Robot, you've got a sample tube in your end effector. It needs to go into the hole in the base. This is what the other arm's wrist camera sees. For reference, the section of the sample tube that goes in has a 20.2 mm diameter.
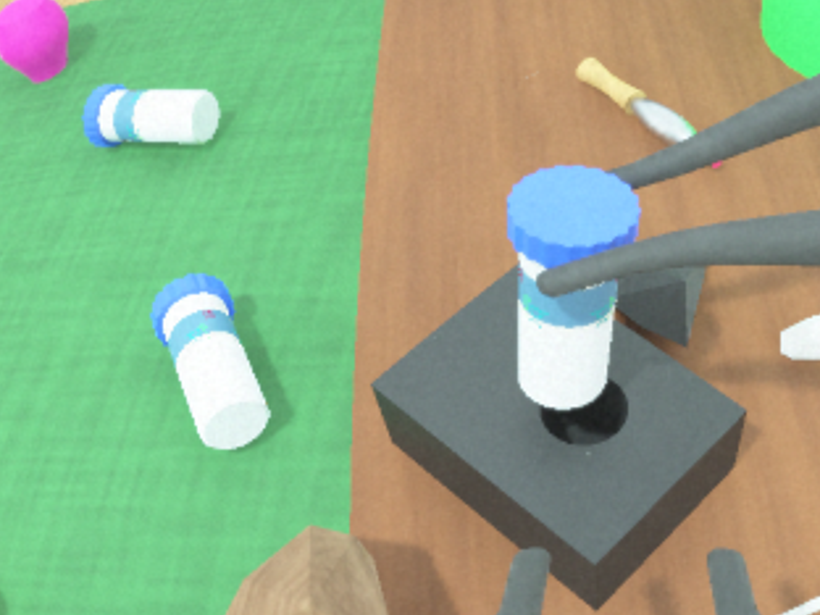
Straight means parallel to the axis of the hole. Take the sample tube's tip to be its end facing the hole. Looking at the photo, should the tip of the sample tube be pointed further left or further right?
It should be pointed further right.

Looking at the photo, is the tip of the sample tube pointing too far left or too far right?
It's pointing too far left.

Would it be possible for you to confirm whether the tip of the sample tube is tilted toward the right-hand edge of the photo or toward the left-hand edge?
It is tilted toward the left-hand edge.

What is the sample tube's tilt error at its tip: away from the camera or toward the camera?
The tip is off by 4° toward the camera.

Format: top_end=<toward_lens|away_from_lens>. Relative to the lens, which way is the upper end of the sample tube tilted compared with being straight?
top_end=away_from_lens

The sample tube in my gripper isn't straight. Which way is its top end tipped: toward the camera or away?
Away from the camera.

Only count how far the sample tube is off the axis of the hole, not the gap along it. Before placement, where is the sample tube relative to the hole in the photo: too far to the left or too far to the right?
It's too far to the left.

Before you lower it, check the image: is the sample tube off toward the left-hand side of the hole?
Yes

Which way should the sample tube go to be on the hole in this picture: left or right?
right

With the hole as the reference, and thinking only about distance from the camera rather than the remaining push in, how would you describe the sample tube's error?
Further from the camera than the target

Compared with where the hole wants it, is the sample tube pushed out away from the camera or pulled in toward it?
Pushed out

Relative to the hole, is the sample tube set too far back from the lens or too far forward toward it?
Too far back from the lens, 2 mm.
